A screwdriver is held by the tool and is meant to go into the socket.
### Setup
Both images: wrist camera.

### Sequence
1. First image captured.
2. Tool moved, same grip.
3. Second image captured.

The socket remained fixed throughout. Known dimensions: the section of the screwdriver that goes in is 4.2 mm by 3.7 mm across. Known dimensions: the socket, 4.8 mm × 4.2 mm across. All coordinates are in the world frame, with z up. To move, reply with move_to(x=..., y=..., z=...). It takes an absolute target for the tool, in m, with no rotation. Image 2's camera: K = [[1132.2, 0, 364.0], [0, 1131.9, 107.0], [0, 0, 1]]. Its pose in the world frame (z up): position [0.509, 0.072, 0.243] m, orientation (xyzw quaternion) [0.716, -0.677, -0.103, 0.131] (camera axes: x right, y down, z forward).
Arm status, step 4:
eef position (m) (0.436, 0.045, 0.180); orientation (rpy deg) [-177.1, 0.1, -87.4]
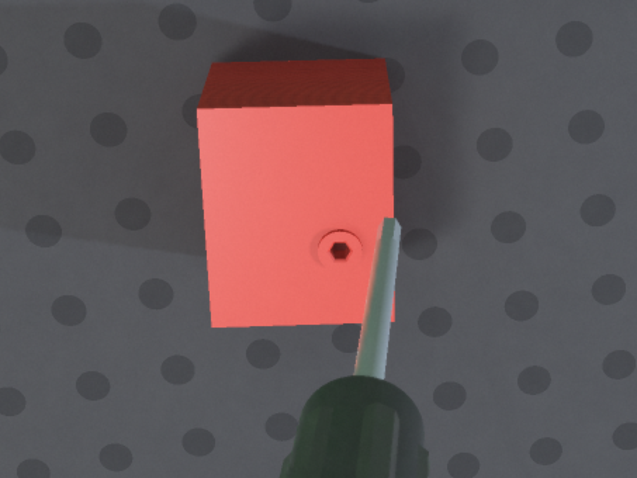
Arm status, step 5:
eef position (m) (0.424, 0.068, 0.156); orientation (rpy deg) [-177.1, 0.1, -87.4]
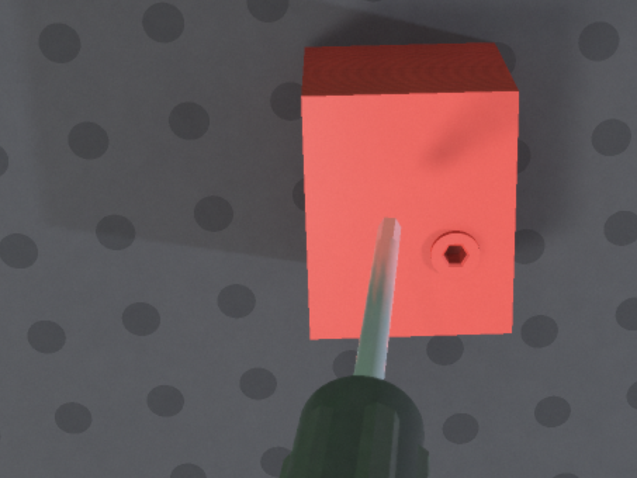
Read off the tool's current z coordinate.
0.156 m

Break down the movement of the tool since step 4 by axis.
(-0.012, 0.023, -0.024)
